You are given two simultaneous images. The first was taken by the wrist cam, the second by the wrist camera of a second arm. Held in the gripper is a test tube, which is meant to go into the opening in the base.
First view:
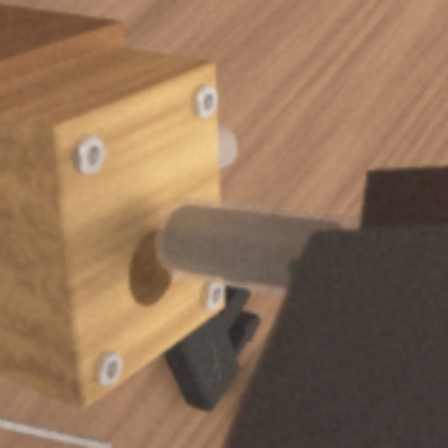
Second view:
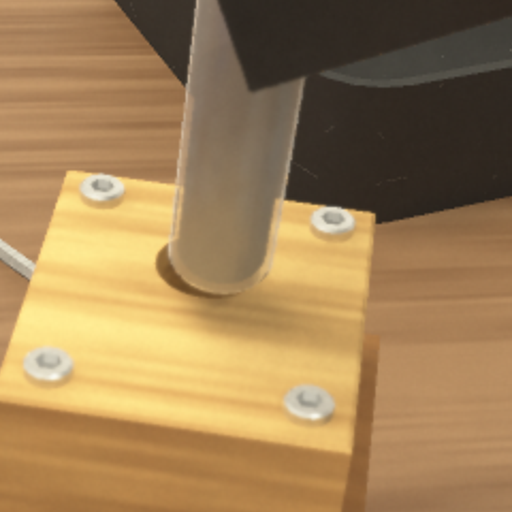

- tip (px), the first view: (177, 236)
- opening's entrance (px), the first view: (153, 267)
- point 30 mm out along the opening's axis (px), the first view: (311, 310)
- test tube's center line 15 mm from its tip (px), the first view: (255, 247)
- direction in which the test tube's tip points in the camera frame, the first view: [-0.88, -0.01, 0.48]
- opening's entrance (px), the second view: (208, 265)
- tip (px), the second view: (219, 260)
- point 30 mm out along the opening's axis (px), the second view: (230, 54)
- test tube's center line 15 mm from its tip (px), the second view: (233, 164)
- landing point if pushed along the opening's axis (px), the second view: (214, 306)
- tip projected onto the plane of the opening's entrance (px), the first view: (143, 227)
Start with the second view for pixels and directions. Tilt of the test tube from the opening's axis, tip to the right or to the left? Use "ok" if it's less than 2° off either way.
ok
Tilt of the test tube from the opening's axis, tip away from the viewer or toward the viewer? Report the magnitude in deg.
away, 7°
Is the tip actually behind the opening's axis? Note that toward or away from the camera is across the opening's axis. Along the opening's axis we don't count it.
no
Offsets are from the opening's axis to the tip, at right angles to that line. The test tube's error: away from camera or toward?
Toward the camera.
